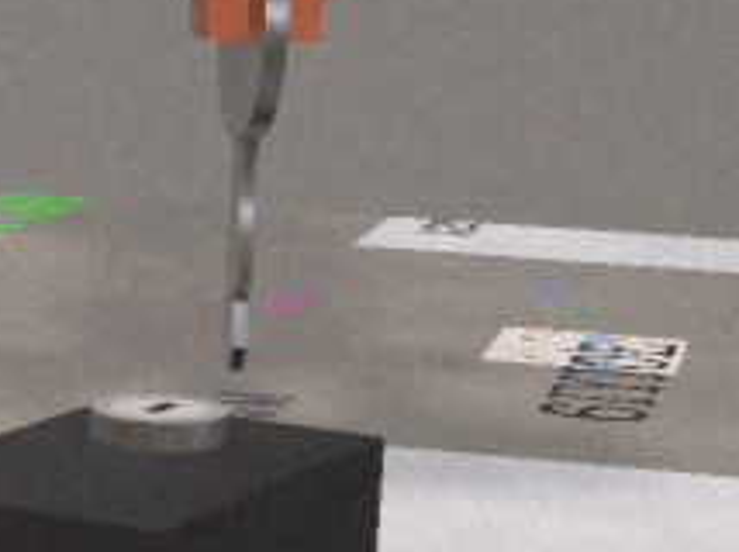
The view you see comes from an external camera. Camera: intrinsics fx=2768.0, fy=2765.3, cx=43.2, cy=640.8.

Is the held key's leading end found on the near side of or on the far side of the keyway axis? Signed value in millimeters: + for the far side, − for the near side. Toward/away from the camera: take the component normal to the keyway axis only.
-0.2
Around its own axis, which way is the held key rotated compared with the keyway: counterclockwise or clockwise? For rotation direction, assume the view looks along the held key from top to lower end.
counterclockwise
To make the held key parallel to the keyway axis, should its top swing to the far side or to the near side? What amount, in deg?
near side, 8°
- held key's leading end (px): (234, 370)
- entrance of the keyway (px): (160, 408)
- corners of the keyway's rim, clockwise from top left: (140, 411), (165, 402), (181, 404), (156, 413)
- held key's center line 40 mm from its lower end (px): (252, 37)
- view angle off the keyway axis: 79°
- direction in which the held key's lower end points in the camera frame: [-0.04, 0.99, 0.15]
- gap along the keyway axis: 5.1 mm
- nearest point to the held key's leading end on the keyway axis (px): (162, 367)
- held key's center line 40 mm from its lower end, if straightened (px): (251, 37)
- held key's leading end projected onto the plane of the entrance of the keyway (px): (231, 411)
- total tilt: 8°
